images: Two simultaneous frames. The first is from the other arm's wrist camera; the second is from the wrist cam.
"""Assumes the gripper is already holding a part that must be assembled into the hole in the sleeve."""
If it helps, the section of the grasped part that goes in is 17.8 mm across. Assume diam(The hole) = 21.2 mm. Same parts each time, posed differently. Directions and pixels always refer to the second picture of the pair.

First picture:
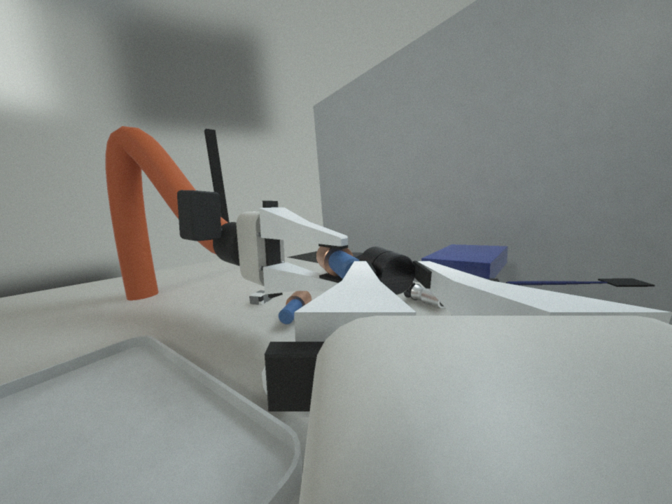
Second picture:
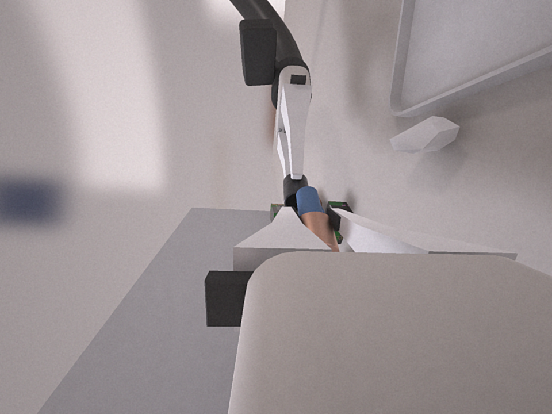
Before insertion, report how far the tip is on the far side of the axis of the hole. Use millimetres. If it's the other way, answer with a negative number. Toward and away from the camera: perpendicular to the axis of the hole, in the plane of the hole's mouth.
-12
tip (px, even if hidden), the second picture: (306, 193)

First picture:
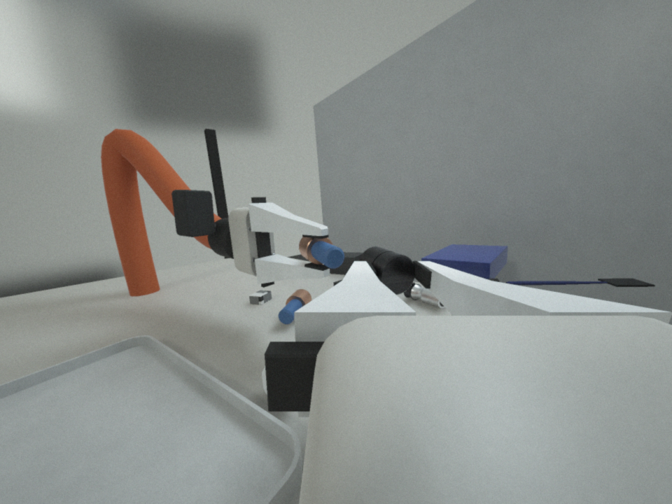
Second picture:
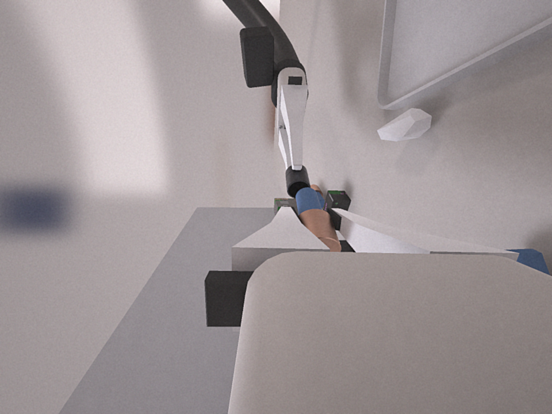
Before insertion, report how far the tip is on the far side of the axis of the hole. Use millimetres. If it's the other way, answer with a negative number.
-18
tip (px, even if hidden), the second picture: (306, 195)

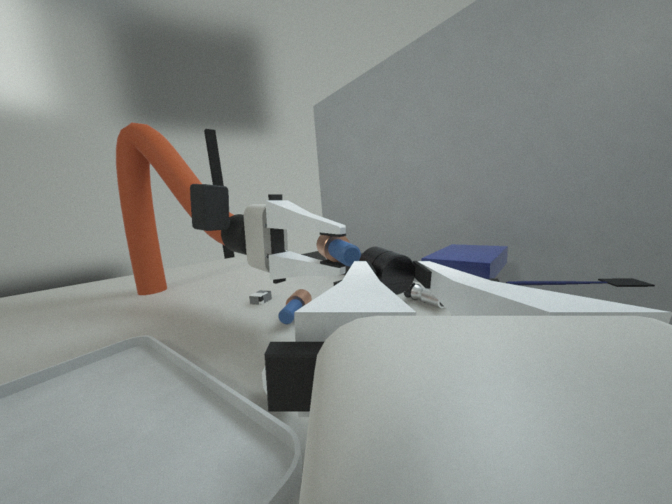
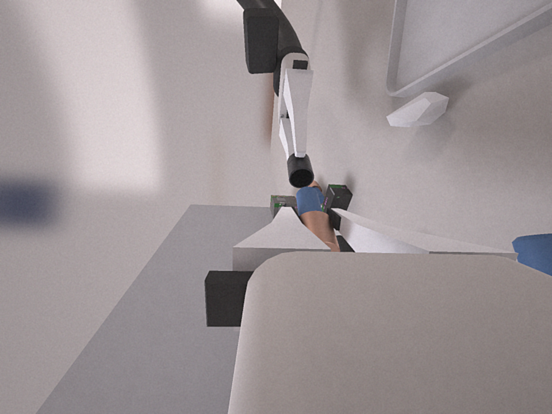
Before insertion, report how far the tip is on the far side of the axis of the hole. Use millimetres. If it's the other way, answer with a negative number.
-5
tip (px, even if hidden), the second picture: (306, 193)

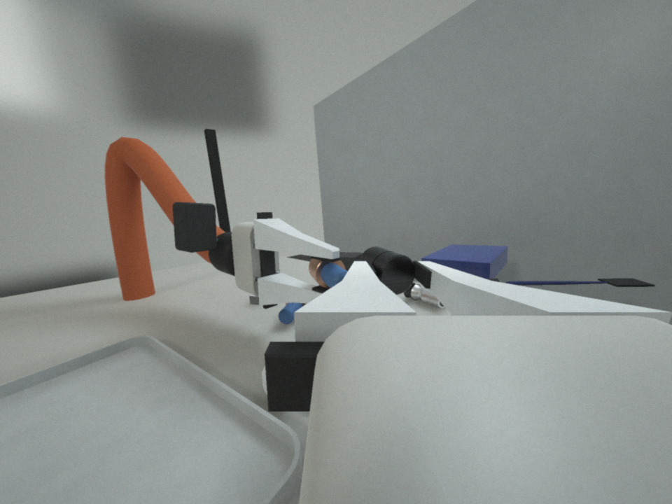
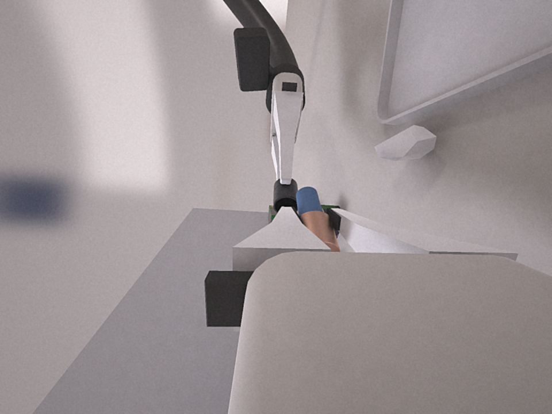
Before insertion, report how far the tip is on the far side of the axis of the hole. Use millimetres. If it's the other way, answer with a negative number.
-16
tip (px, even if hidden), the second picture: (306, 193)

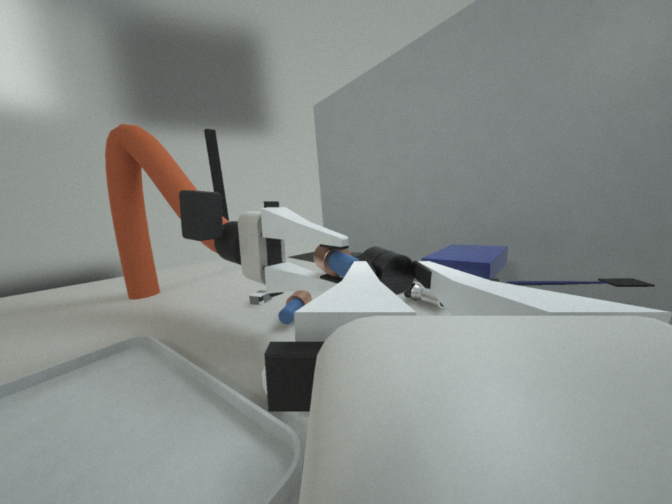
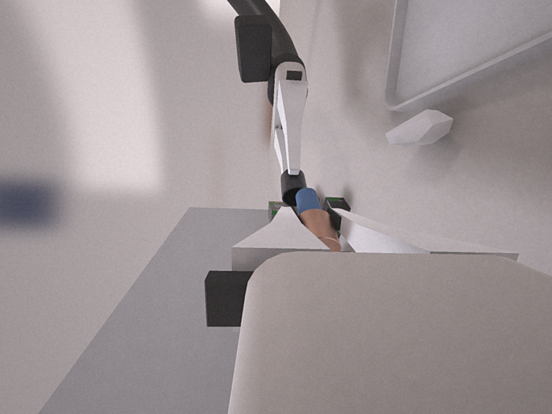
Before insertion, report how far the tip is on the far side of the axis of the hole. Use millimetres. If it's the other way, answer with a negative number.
-7
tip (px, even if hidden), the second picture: (306, 195)

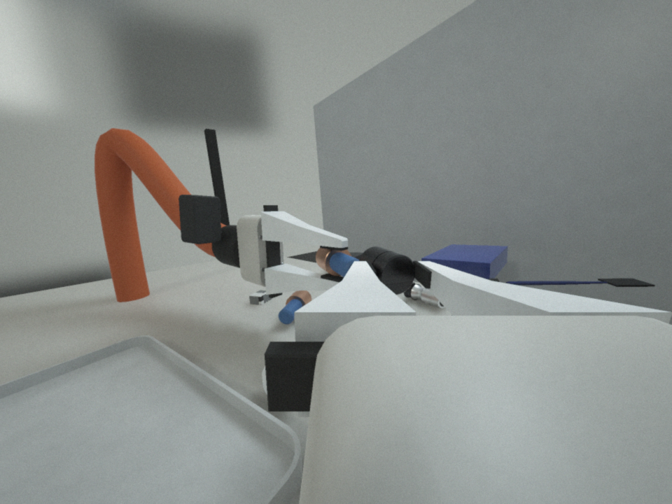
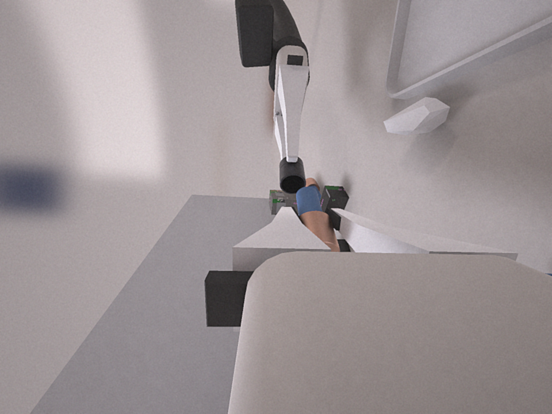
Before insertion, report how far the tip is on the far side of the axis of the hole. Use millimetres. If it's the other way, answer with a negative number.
-3
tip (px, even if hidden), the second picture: (306, 193)
